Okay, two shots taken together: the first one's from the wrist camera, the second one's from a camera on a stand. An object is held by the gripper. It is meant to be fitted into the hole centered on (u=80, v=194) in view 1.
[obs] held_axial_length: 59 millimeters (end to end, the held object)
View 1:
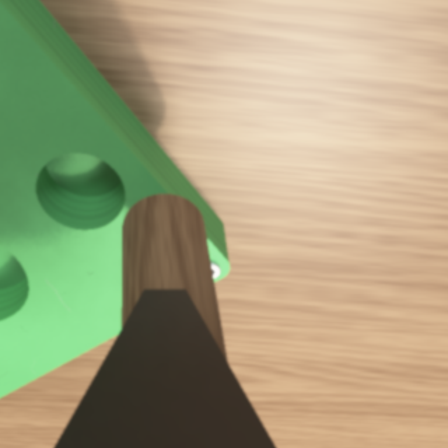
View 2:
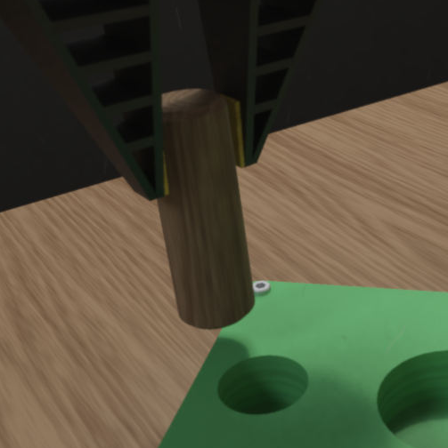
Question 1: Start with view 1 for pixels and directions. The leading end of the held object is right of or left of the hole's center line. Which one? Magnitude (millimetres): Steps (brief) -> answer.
Tip at (163,225), hole at (80,194)
Gap along the axis ≈ 10.7 mm
Pushed straight in, it lands at (162,200)
Its miss has a component of 81.9 px right
Scale that way ≈ 3.92 px/mm
Offset = 81.9 / 3.92 = 20.9 mm
Final answer: right, 20.9 mm
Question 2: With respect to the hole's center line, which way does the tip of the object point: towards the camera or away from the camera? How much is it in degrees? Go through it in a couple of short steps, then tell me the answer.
If it were straight, the object would be seen about 37° from end-on
It's seen about 36° from end-on
Its back end leans 37 - 36 = 1° towards the camera, so its tip points away from the camera
Final answer: away, 1°
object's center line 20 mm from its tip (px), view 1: (167,279)
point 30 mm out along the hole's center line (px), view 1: (68,273)
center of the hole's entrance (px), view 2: (263,383)
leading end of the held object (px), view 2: (217,311)
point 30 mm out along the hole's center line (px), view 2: (253,281)
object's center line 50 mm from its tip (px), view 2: (188,134)
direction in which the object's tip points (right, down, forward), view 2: [0.06, 0.92, 0.40]
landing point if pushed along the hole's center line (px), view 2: (221,344)
